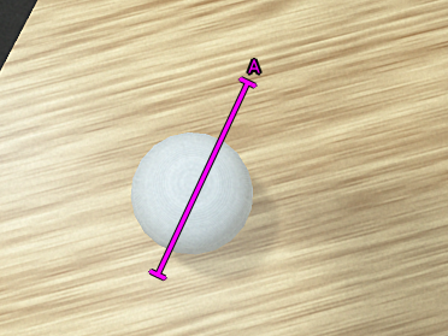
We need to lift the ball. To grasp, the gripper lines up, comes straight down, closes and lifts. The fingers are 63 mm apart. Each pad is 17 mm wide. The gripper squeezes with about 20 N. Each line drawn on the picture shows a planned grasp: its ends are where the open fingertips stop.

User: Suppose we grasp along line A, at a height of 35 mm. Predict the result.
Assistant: It slips out of the fingers as they lift.
